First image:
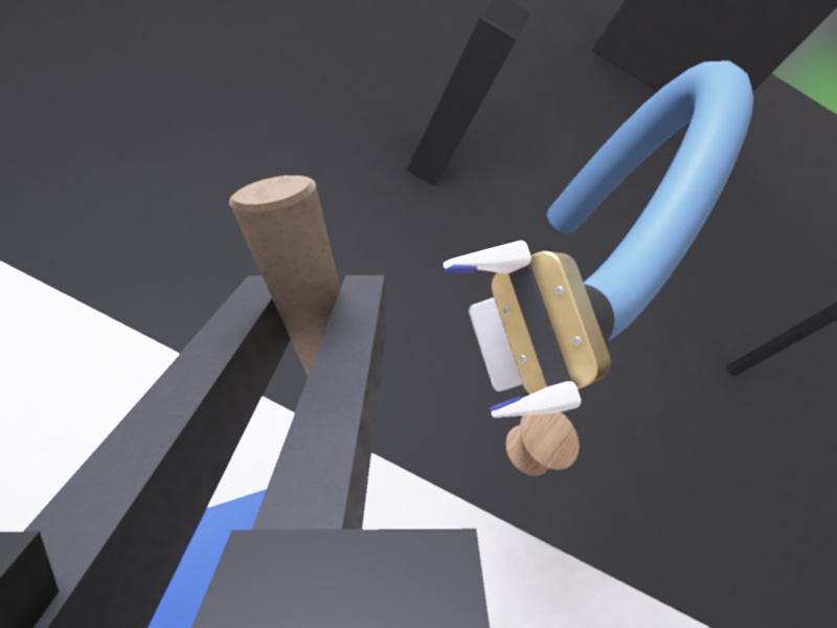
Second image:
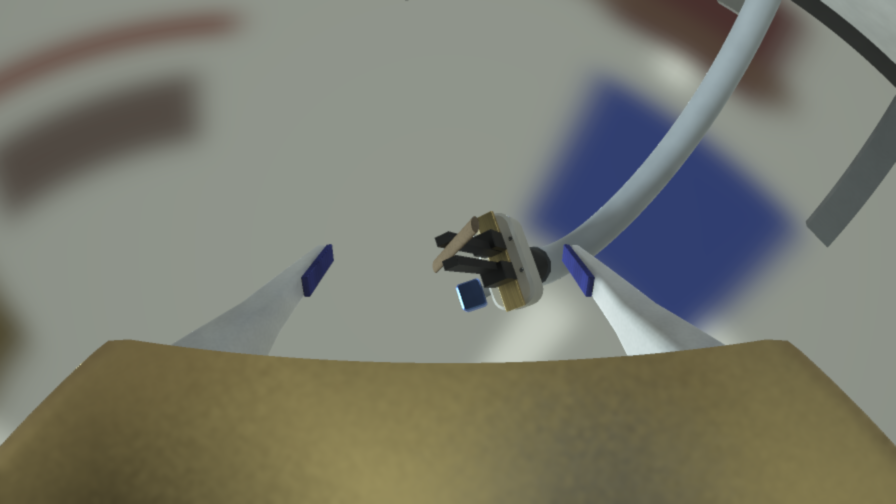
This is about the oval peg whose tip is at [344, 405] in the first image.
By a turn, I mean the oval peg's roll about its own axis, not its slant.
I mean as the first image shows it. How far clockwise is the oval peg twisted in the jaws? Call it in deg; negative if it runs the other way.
-16.8

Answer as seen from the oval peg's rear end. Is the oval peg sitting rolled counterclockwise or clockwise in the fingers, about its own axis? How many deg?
counterclockwise, 16.8°

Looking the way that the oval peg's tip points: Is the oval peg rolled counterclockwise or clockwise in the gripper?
counterclockwise
